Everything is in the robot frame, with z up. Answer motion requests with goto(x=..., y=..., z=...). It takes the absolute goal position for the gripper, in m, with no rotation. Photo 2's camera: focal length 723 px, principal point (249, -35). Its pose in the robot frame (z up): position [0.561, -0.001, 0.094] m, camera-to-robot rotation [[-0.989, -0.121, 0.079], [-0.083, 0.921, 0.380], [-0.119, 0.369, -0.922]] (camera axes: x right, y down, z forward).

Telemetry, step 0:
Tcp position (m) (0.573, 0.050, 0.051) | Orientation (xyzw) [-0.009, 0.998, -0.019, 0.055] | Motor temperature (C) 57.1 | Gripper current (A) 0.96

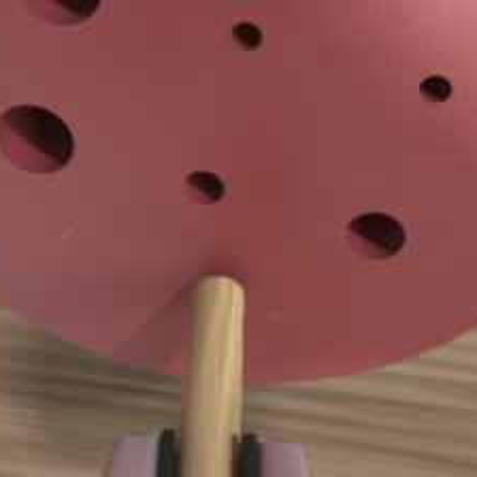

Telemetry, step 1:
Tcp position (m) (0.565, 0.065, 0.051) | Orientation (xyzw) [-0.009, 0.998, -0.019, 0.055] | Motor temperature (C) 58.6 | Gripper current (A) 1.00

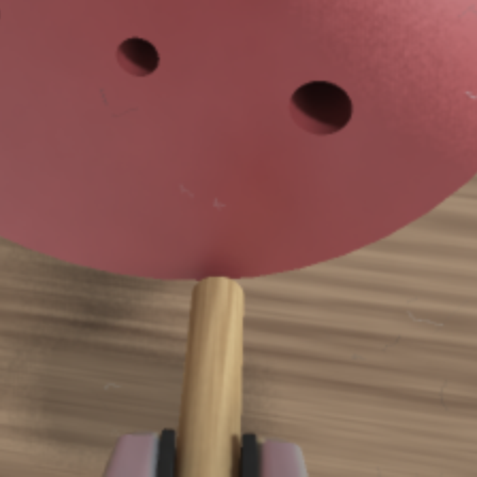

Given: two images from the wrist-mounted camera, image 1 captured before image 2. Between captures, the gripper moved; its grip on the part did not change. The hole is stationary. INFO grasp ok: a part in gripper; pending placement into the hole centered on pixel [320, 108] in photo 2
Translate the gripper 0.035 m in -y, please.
goto(x=0.565, y=0.030, z=0.051)

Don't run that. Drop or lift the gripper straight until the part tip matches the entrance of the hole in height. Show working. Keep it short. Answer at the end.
Now at (0.565, 0.065, 0.051)
Move by (0.000, 0.000, -0.001)
x: 0.565 + 0.000 = 0.565
y: 0.065 + 0.000 = 0.065
z: 0.051 - 0.001 = 0.050
Answer: goto(x=0.565, y=0.065, z=0.050)

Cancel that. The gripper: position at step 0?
(0.573, 0.050, 0.051)
